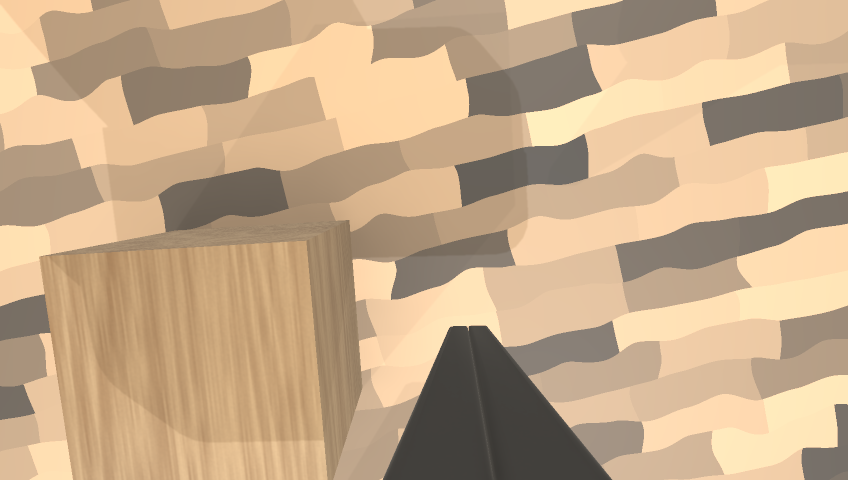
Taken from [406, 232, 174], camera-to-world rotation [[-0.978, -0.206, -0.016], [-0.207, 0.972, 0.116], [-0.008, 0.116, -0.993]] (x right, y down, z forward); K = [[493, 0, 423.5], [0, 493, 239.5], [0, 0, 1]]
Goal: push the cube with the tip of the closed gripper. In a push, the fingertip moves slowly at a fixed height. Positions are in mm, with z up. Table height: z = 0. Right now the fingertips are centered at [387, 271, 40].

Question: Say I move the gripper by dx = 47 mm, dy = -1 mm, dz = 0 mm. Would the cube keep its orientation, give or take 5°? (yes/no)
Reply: no

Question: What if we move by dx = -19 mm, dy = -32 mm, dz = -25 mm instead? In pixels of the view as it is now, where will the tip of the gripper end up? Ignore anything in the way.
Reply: [541, 225]

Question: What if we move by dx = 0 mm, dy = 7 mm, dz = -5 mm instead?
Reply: [461, 349]
